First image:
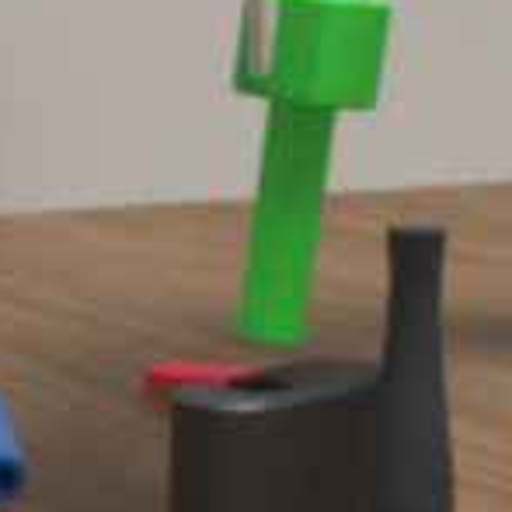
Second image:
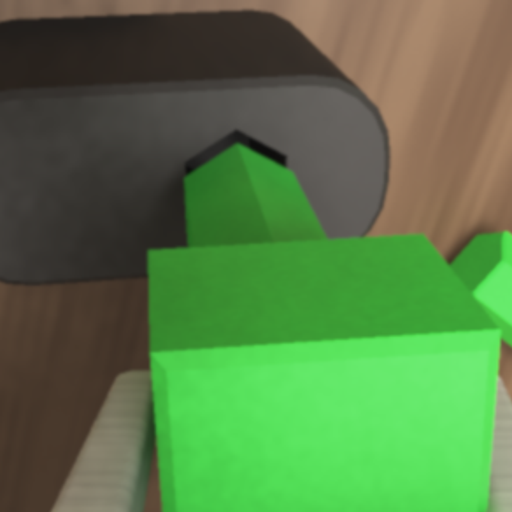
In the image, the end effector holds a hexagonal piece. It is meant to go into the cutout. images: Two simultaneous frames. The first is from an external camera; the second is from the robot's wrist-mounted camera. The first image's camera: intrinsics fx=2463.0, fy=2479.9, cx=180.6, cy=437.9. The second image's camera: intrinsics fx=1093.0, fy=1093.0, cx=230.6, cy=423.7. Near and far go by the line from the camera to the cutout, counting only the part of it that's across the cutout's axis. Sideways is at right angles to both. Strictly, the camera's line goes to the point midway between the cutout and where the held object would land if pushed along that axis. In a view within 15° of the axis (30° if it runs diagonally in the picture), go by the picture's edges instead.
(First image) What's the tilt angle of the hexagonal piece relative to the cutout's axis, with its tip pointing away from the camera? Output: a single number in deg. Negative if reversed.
-1
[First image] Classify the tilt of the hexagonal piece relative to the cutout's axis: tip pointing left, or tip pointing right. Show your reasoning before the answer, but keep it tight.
Tip at (269, 338)
50 mm back along its center line: (301, 121)
If it were straight, that would be at (273, 119)
The difference has a component of 27.2 px right
At about 4.43 px/mm, that's 27.2 / 4.43 = 6.1 mm
Its tail end leans asin(6.1 / 50) = 7° that way, so its tip points left
=> Left
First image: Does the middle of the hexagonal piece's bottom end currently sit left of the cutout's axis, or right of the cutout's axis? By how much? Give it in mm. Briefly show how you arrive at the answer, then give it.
Tip at (269, 338), cutout at (258, 385)
Gap along the axis ≈ 11.0 mm
Pushed straight in, it lands at (268, 386)
Its miss has a component of 9.0 px right
Scale that way ≈ 4.32 px/mm
Offset = 9.0 / 4.32 = 2.1 mm
=> 2.1 mm right
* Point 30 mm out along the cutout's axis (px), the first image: (261, 256)
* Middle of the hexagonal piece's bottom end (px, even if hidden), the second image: (239, 204)
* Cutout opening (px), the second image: (236, 187)
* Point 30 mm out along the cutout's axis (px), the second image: (278, 269)
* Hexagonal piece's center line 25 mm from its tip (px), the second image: (256, 262)
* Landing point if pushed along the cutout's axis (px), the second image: (226, 178)
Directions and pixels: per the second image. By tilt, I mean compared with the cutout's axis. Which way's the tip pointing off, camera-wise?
Away from the camera.
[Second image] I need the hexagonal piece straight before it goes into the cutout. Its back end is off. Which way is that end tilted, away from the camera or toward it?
Toward the camera.
